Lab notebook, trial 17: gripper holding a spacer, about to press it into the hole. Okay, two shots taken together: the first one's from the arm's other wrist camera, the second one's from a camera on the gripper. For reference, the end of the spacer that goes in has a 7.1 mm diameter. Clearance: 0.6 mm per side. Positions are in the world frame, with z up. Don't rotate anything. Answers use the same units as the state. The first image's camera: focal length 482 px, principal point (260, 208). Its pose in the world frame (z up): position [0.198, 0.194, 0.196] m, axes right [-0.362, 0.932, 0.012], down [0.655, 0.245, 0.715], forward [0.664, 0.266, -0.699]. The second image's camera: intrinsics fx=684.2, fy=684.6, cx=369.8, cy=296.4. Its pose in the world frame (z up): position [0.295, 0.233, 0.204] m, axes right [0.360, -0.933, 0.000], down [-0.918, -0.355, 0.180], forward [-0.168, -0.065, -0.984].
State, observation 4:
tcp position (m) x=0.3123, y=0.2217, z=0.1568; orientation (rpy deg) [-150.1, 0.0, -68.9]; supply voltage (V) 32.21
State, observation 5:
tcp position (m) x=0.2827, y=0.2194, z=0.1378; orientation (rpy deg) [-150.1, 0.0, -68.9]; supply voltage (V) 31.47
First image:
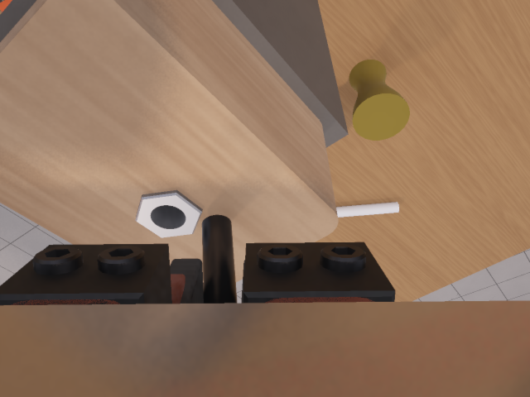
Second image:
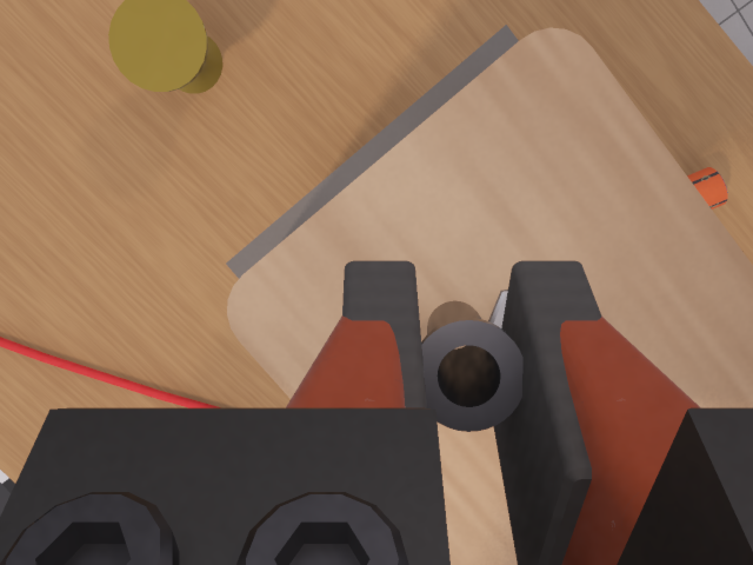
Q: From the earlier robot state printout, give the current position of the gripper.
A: x=0.2827, y=0.2194, z=0.1378

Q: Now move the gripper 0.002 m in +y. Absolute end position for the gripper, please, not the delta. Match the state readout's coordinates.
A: x=0.2827, y=0.2214, z=0.1378

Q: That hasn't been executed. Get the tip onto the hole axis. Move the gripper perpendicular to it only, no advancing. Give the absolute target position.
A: x=0.2852, y=0.2082, z=0.1378

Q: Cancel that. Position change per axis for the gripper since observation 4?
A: x=-0.0296, y=-0.0023, z=-0.0190
